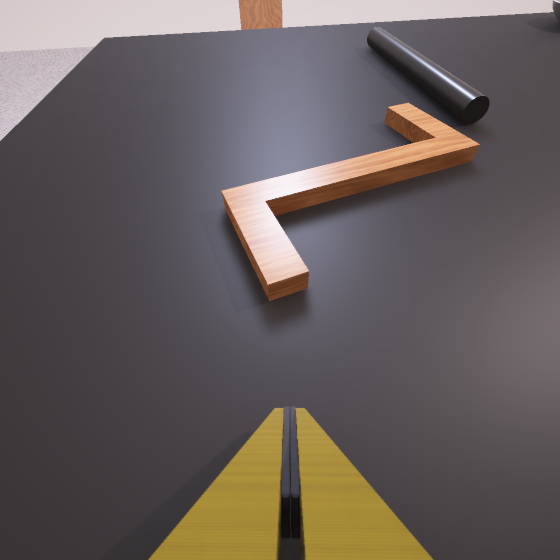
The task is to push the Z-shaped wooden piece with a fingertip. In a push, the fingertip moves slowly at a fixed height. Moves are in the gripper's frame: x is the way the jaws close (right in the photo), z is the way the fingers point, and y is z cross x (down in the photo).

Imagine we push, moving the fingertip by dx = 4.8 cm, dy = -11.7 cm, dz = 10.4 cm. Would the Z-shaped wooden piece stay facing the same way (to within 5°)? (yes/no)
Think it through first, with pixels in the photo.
The push goes from [289, 419] to [362, 162].
In the photo, it goes mostly up.
The center of mass is at [357, 174].
The push's line passes through the center of mass.
Pushing up, through the center of mass, slides it with almost no turn.
Answer: yes
